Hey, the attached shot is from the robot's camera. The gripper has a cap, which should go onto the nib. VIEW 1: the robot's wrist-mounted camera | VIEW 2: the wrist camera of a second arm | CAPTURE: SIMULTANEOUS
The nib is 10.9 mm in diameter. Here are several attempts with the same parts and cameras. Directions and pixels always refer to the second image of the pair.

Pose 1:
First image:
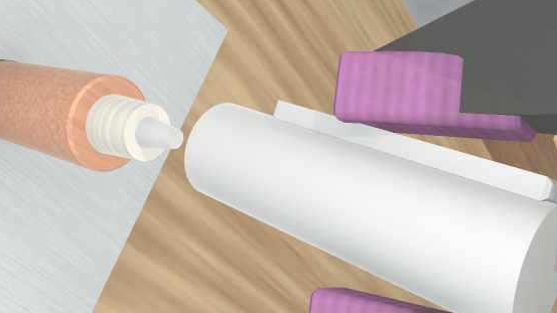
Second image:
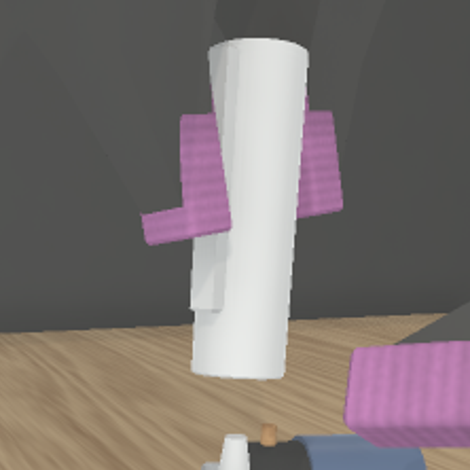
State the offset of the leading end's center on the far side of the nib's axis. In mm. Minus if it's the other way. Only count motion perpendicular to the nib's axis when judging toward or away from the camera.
0.0
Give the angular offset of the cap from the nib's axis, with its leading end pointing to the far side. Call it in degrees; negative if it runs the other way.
-6.5
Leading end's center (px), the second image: (237, 374)
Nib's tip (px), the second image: (235, 436)

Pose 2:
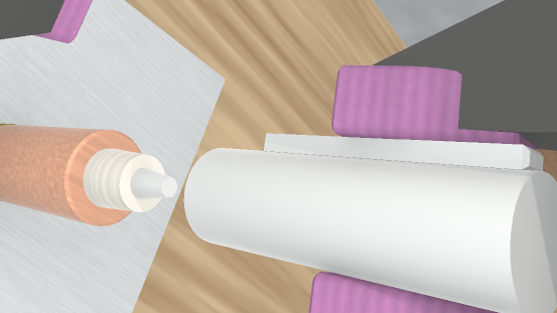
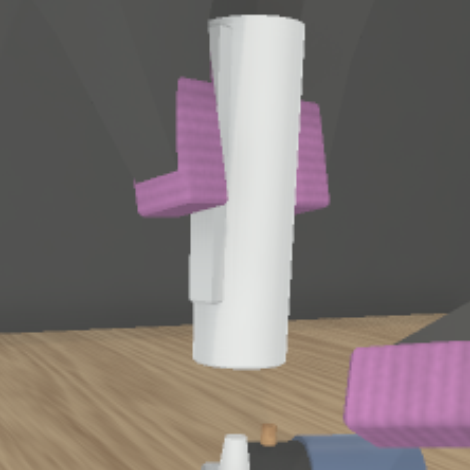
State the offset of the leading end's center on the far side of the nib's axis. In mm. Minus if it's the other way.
0.0
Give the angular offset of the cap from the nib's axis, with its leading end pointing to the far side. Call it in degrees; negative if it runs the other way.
0.0
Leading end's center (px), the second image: (239, 360)
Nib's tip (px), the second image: (235, 436)

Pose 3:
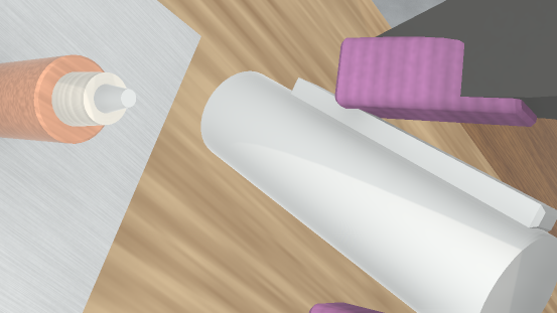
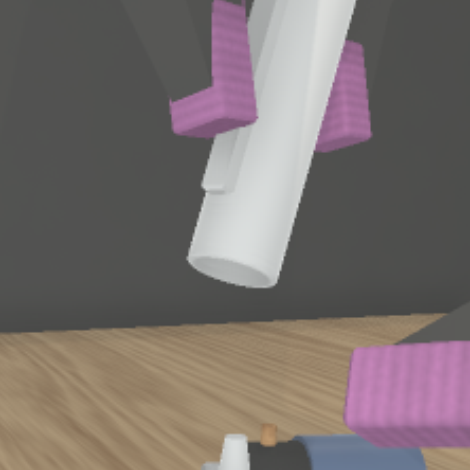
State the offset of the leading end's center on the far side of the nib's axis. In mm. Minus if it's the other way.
3.6
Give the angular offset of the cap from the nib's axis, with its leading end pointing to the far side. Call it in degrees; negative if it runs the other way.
-18.8
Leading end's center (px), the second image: (231, 272)
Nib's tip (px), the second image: (235, 436)

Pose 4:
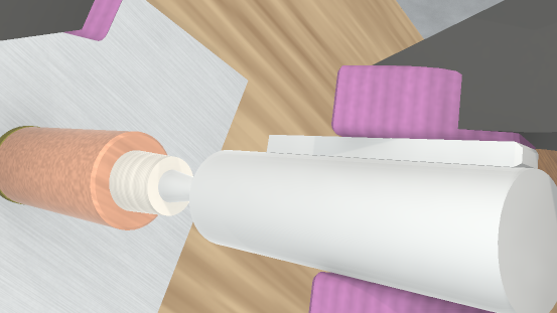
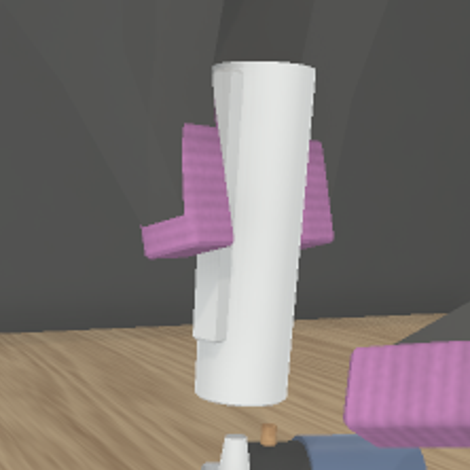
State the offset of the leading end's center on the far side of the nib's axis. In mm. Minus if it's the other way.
0.2
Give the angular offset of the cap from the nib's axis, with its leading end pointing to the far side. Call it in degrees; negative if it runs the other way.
1.4
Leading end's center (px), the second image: (240, 395)
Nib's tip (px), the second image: (235, 436)

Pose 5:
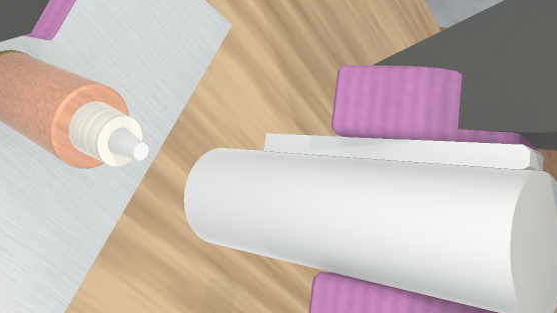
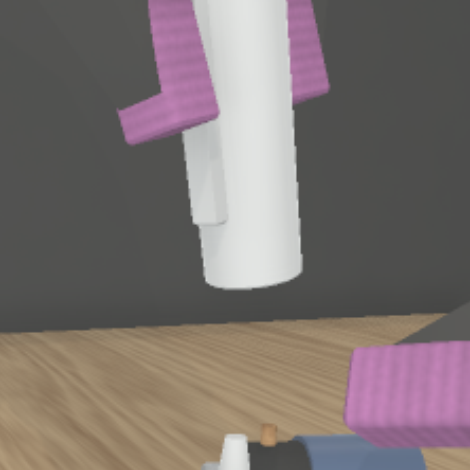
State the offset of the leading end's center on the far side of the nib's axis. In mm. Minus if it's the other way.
-1.1
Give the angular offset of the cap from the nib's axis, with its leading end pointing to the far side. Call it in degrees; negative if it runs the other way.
10.3
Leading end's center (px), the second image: (253, 275)
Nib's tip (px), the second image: (235, 436)
